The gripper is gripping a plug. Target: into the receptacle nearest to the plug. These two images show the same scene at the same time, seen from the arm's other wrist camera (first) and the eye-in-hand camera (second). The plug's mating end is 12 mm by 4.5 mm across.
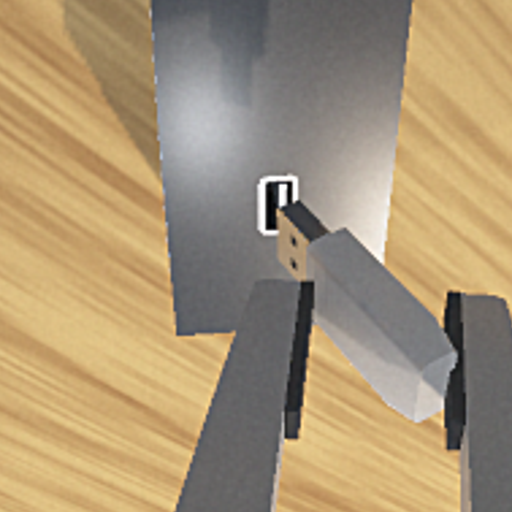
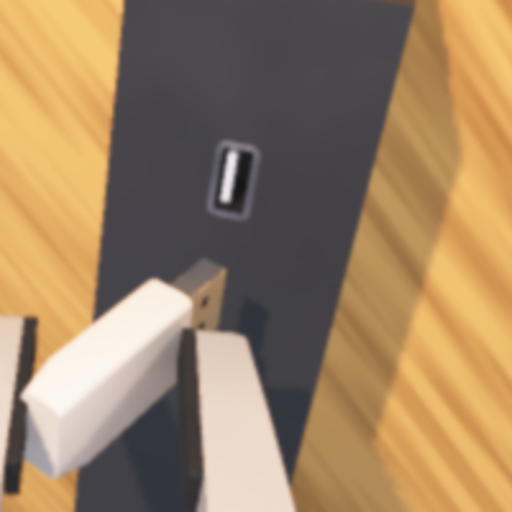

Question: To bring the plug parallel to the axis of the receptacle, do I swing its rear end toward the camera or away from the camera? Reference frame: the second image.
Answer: toward

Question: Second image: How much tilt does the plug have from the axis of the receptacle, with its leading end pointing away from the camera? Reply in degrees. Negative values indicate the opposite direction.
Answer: -4

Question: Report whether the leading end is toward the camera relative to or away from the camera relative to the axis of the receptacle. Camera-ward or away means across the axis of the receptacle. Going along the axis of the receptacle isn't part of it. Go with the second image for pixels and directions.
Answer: away

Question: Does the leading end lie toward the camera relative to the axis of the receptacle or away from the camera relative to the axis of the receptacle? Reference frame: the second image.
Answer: away
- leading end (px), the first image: (287, 228)
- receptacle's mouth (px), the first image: (278, 205)
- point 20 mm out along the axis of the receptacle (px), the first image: (291, 279)
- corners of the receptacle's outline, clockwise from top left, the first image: (265, 181), (292, 179), (291, 228), (264, 230)
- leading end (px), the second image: (211, 291)
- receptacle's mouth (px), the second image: (233, 181)
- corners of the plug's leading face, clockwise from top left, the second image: (203, 256), (227, 268), (218, 325), (195, 313)
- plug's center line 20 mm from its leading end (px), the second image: (136, 354)
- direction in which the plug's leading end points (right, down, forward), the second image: [0.64, -0.41, 0.65]
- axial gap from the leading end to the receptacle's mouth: 1.80 cm
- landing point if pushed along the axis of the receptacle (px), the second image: (228, 232)
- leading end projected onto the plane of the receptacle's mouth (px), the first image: (275, 163)

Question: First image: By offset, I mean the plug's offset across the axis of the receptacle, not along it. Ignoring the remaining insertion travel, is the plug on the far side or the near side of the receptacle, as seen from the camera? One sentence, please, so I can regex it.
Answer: It is on the near side.

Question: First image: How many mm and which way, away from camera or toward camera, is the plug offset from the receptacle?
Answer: 10.5 mm toward the camera.
